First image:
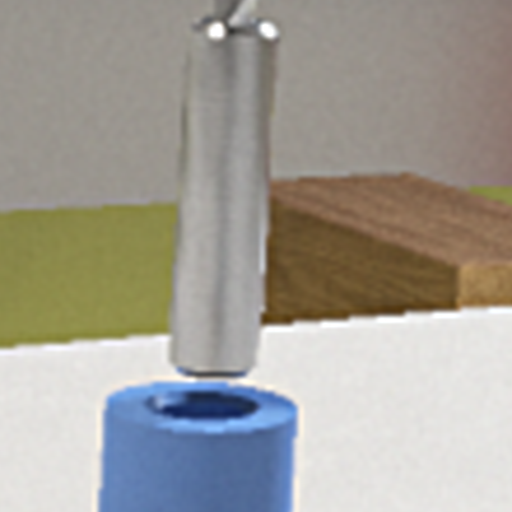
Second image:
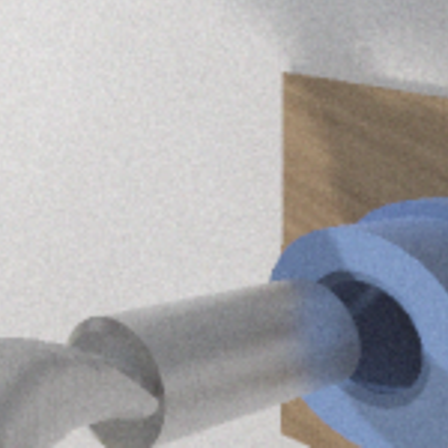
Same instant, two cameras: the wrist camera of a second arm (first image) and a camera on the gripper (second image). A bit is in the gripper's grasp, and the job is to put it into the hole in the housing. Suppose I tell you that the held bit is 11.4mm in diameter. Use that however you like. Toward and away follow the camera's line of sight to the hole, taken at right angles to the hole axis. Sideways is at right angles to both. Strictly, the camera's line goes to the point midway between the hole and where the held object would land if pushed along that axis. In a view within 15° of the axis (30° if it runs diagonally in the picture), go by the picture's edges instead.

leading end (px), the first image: (212, 370)
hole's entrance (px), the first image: (201, 405)
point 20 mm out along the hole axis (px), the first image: (211, 245)
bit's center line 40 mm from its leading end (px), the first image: (231, 54)
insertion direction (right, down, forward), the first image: [-0.06, 1.00, 0.04]
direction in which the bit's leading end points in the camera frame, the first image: [-0.06, 1.00, 0.04]
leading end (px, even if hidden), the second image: (314, 329)
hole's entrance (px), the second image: (364, 337)
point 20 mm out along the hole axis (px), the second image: (286, 360)
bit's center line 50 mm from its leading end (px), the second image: (68, 395)
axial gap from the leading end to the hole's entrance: 3.3 mm
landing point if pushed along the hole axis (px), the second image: (326, 325)
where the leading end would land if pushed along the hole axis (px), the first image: (211, 396)
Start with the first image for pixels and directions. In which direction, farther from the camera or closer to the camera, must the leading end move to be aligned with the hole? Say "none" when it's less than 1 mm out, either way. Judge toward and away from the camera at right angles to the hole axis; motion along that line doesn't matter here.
closer
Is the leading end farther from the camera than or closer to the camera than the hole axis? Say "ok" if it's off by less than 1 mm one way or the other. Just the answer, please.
farther
